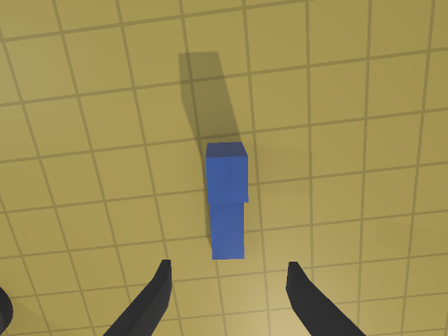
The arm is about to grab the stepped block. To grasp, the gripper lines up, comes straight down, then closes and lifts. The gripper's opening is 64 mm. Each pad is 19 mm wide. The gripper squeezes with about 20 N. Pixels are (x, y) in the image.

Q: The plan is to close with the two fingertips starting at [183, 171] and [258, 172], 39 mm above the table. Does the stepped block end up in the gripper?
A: Yes.
